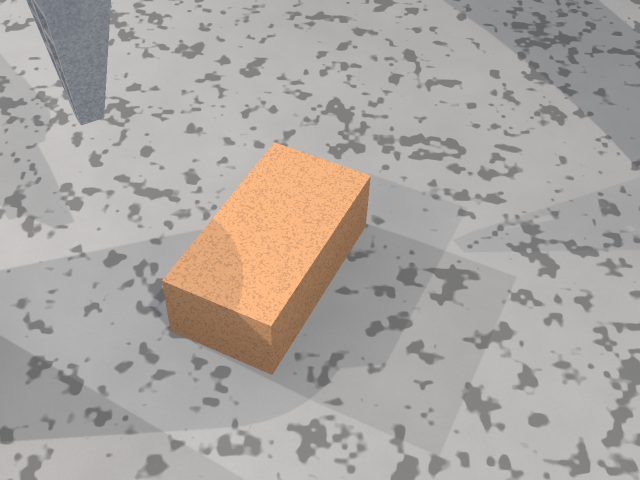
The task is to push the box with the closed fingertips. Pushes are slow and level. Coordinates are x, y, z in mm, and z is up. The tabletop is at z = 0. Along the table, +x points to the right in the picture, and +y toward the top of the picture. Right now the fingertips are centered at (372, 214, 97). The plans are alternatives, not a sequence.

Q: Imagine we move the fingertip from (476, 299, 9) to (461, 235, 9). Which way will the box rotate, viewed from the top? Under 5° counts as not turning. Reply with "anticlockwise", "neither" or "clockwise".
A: clockwise

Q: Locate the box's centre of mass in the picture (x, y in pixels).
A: (273, 251)

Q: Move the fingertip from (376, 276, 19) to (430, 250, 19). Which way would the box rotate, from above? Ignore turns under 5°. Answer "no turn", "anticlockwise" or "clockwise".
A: clockwise
